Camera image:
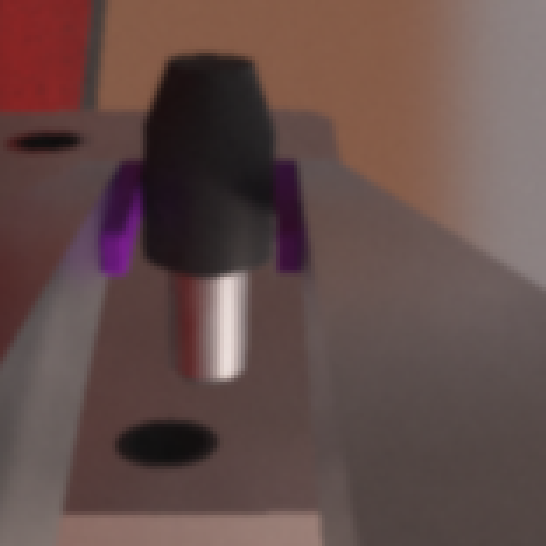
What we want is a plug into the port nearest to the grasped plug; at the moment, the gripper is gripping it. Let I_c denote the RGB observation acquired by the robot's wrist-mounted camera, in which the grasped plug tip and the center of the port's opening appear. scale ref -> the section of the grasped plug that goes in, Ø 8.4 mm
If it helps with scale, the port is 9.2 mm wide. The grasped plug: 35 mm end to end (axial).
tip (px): [206, 374]
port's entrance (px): [167, 442]
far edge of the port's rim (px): [166, 424]
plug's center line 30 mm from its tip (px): [209, 104]
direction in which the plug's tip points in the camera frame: [-0.06, 0.97, 0.24]
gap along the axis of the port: 11 mm
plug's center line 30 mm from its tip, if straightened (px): [198, 105]
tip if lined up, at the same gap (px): [162, 357]
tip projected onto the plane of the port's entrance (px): [210, 461]
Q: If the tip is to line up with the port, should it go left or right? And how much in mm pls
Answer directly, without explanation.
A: left, 5 mm
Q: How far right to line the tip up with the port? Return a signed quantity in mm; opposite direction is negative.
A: -5
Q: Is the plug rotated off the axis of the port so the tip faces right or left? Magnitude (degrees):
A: left, 2°
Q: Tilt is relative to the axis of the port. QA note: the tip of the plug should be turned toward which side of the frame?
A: Right
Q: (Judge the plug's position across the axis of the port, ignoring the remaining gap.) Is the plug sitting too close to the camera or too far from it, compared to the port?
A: Too close
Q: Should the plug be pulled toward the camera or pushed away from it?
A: pushed
